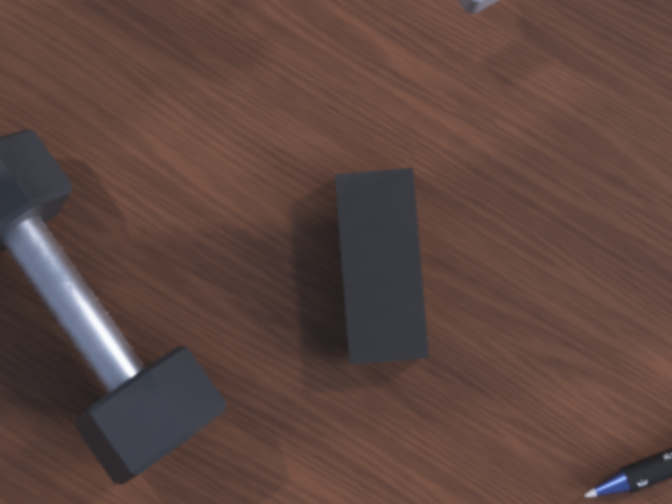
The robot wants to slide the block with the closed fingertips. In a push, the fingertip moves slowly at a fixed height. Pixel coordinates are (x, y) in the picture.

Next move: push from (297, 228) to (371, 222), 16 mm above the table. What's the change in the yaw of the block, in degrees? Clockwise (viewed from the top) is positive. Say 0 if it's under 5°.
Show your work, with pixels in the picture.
In the picture, it goes mostly right.
The center of mass is at (381, 265).
The push's line passes above the center of mass.
Pushing right, above the center of mass, turns it clockwise.
Answer: 28
